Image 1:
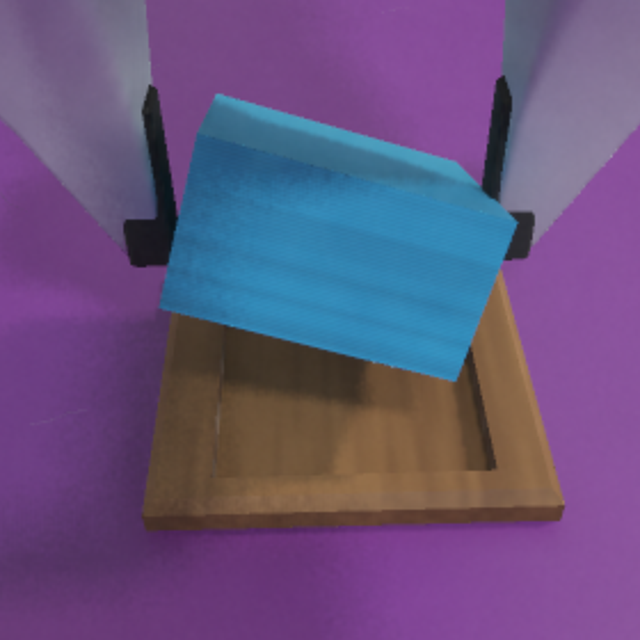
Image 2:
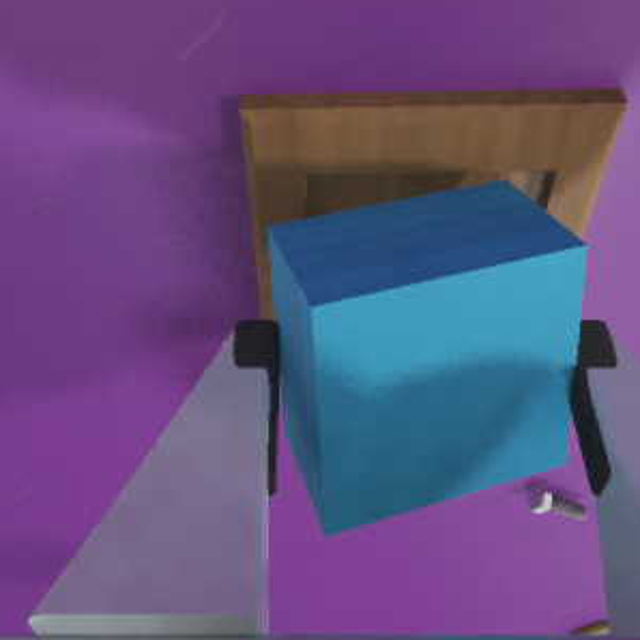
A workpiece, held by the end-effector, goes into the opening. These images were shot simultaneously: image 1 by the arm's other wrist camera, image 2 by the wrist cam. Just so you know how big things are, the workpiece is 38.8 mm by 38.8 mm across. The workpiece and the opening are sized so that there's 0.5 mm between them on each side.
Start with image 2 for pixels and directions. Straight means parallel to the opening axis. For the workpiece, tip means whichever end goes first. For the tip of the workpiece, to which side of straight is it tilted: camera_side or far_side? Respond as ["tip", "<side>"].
["tip", "far_side"]
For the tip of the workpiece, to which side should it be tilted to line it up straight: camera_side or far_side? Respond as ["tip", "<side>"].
["tip", "camera_side"]
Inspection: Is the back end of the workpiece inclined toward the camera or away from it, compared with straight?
The back end is inclined 19° toward the camera.
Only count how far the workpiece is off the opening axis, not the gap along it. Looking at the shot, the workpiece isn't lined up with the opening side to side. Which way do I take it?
Right
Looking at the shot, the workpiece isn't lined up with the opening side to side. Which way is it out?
Left
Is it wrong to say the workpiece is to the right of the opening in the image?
Yes
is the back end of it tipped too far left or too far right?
right
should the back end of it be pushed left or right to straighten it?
left
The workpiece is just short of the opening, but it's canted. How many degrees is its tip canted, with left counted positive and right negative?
+20°
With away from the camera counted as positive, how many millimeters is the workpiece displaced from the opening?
-3.4 mm
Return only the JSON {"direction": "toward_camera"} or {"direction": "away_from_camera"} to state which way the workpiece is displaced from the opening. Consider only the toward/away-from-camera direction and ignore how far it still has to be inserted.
{"direction": "toward_camera"}
